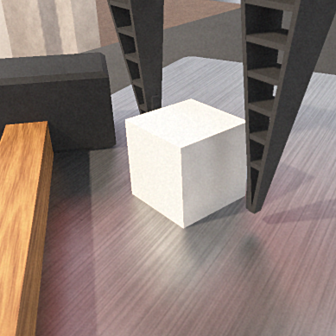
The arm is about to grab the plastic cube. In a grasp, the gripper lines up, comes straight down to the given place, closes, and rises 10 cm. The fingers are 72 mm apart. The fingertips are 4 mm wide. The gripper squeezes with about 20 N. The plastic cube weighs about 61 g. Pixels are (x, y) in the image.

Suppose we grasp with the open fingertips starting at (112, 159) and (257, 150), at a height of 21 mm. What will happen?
It's held firmly, and lifts cleanly.
